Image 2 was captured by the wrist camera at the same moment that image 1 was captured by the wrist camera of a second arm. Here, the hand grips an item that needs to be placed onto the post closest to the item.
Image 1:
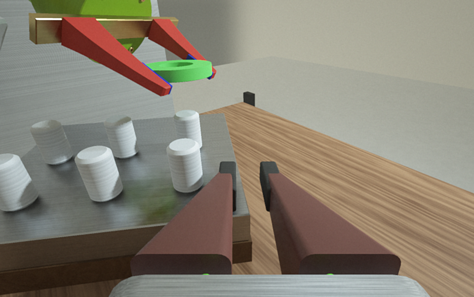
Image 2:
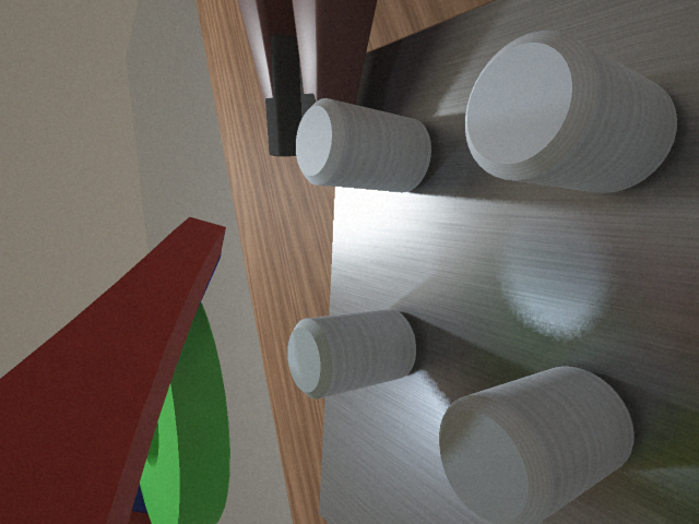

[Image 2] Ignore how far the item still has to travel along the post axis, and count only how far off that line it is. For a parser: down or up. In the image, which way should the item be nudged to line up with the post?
up
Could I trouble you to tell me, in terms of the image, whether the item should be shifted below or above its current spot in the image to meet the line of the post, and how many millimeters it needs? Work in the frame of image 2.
Above, 2 mm
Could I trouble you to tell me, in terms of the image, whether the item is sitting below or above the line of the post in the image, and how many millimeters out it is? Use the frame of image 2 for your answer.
Below, 2 mm
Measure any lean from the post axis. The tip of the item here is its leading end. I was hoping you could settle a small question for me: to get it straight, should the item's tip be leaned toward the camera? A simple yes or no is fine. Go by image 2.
No
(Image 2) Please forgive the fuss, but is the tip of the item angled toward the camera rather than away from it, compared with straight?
Yes
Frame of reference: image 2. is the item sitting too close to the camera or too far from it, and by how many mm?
too close to the camera, 2 mm
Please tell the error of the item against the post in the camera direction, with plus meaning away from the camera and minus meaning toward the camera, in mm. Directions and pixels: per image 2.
-2 mm
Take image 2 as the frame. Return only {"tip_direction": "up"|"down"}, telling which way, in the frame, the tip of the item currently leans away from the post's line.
{"tip_direction": "up"}
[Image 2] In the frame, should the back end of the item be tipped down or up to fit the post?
up
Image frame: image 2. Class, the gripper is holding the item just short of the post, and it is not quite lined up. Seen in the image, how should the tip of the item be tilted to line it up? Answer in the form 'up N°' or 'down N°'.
down 2°
